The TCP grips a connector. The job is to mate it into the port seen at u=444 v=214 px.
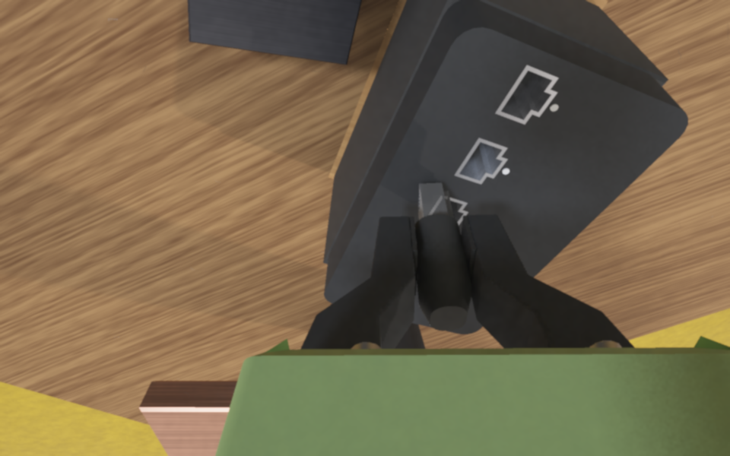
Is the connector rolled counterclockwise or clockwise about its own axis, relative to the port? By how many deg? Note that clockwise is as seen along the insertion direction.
Counterclockwise, 23 degrees

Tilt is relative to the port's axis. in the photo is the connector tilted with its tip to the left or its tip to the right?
left

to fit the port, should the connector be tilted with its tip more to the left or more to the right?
right

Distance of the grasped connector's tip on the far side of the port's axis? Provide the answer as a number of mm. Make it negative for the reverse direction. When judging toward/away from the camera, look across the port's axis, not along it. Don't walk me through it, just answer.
-10

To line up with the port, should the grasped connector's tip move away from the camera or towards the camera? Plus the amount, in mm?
Away, 10 mm

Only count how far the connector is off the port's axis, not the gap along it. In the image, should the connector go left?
No

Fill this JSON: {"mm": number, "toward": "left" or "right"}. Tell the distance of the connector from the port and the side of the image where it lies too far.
{"mm": 4, "toward": "left"}
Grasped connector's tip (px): (429, 197)
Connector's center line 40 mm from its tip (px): (446, 307)
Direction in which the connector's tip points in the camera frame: [0.00, -0.72, 0.70]
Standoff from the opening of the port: 2 mm
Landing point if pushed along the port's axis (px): (429, 192)
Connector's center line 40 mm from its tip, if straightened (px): (441, 306)
